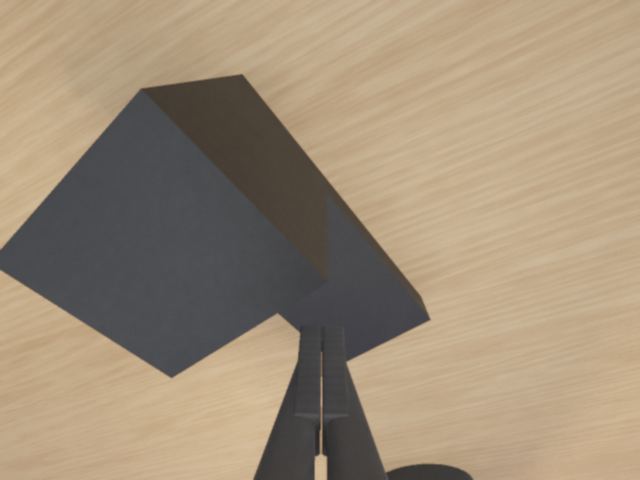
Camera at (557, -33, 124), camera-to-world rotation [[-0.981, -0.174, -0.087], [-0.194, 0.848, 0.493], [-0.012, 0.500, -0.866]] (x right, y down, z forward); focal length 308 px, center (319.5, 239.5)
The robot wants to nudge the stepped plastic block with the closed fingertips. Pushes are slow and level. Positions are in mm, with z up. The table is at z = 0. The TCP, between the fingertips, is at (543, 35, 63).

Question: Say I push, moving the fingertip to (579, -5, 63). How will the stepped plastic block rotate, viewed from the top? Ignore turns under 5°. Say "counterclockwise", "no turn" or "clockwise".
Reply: counterclockwise

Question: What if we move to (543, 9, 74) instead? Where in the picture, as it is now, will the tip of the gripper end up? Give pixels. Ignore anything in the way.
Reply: (345, 300)

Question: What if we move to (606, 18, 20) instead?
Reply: (160, 193)

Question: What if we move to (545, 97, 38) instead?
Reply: (291, 392)

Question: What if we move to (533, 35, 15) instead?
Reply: (346, 258)

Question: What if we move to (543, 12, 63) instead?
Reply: (339, 282)

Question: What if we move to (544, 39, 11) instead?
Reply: (319, 255)
